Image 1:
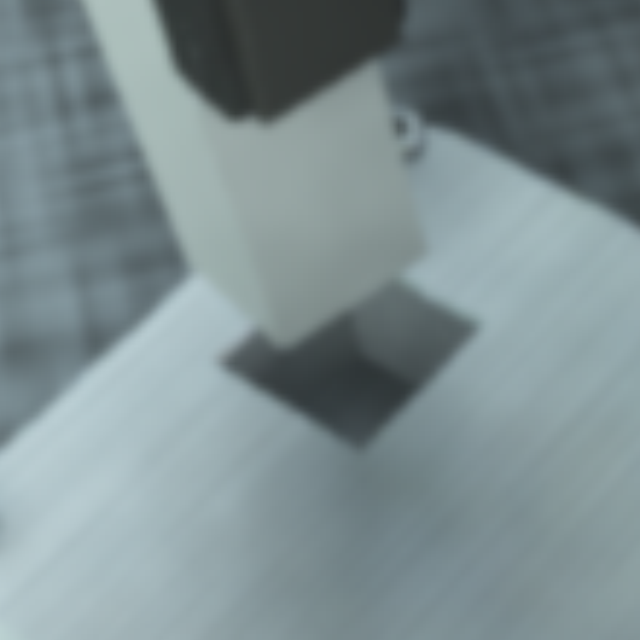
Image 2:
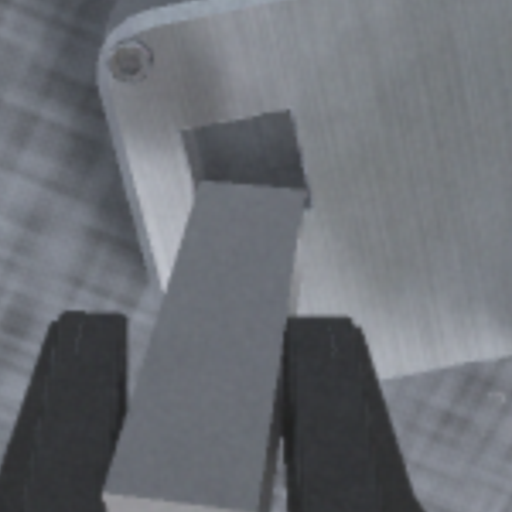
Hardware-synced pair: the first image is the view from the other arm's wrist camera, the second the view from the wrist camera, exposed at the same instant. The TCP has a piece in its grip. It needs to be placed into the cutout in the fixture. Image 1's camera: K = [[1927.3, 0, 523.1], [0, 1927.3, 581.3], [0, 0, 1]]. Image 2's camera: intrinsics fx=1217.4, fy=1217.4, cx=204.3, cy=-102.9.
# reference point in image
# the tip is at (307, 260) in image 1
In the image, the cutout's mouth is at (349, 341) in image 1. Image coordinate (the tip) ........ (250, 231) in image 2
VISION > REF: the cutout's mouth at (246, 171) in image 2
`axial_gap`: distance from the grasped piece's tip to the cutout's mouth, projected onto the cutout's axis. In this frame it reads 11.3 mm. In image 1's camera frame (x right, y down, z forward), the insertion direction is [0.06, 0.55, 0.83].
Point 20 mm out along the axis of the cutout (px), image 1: (311, 156)
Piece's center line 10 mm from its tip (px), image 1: (272, 154)
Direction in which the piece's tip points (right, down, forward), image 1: [0.16, 0.61, 0.77]
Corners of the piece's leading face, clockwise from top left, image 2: (199, 180), (305, 189), (301, 282), (198, 271)
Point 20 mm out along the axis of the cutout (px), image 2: (248, 253)
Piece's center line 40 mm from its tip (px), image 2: (200, 464)
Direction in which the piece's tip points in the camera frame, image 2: [0.15, -0.28, 0.95]
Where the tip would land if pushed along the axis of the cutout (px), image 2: (249, 186)
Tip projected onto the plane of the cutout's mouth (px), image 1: (329, 359)
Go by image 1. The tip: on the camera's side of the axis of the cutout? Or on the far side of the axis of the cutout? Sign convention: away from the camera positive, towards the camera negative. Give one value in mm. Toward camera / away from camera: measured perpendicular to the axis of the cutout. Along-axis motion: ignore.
-1
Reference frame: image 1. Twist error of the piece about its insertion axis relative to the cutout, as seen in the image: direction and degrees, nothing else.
clockwise 13°
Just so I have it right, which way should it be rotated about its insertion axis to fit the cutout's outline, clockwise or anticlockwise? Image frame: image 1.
Anticlockwise
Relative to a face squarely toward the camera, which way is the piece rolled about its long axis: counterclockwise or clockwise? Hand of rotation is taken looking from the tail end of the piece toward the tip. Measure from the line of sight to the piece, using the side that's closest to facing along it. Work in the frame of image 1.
Counterclockwise
